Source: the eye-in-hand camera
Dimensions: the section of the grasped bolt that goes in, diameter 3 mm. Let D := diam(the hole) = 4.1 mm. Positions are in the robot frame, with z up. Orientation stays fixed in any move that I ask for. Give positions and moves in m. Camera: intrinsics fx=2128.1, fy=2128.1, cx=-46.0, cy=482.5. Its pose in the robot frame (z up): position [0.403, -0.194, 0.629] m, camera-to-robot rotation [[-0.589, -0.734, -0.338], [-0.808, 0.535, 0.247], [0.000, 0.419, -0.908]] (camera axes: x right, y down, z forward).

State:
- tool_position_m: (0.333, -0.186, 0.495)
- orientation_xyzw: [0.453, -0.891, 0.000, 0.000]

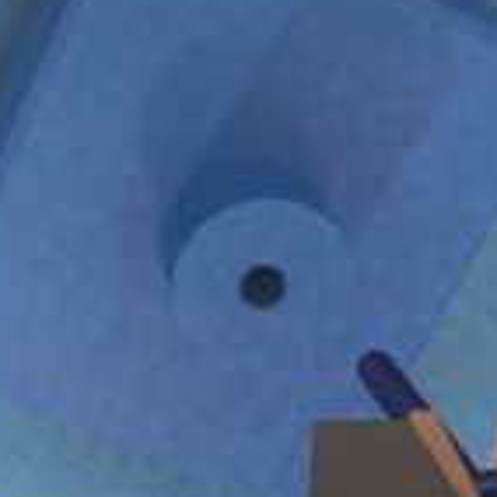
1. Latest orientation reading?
[0.453, -0.891, 0.000, 0.000]
